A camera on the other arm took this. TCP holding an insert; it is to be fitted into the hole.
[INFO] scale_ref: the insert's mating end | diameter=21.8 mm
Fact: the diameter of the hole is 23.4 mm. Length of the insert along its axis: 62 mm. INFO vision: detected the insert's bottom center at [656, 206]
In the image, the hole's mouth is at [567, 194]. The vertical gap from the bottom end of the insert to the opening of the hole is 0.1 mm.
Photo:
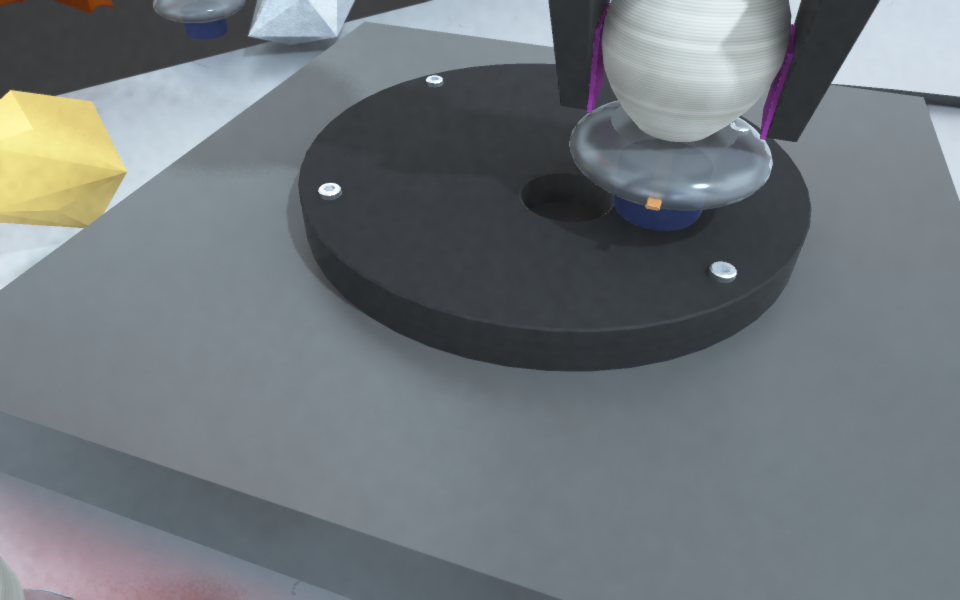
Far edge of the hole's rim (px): [572, 171]
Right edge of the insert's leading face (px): [698, 212]
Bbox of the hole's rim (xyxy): [521, 171, 613, 220]
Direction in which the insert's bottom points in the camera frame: [-0.01, 0.75, 0.66]
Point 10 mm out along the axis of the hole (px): [571, 159]
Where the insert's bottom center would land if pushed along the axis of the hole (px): [655, 207]
